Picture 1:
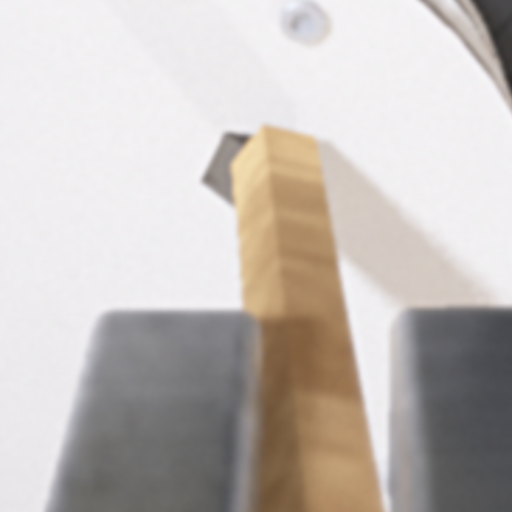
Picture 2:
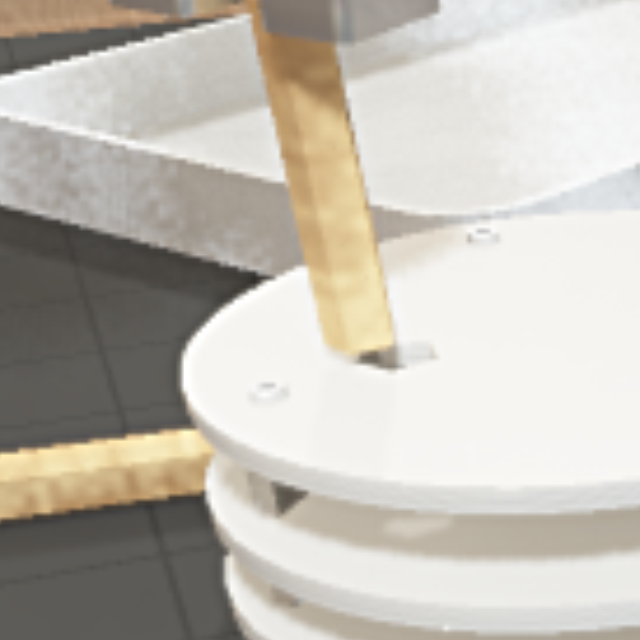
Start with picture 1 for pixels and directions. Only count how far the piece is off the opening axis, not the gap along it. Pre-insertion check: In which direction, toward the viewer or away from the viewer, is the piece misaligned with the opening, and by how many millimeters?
Toward the viewer, 2 mm
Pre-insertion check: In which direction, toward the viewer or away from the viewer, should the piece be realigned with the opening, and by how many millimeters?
Away from the viewer, 2 mm
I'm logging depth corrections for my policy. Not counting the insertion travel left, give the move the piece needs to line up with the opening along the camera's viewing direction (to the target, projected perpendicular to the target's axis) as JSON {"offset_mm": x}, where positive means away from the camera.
{"offset_mm": 2}
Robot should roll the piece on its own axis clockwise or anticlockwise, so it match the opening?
anticlockwise
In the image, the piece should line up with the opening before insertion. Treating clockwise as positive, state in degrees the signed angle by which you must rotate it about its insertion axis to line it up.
-11°
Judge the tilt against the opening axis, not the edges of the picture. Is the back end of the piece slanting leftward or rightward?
It slants rightward.
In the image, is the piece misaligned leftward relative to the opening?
No
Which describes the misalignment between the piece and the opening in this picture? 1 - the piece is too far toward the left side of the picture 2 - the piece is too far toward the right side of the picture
2
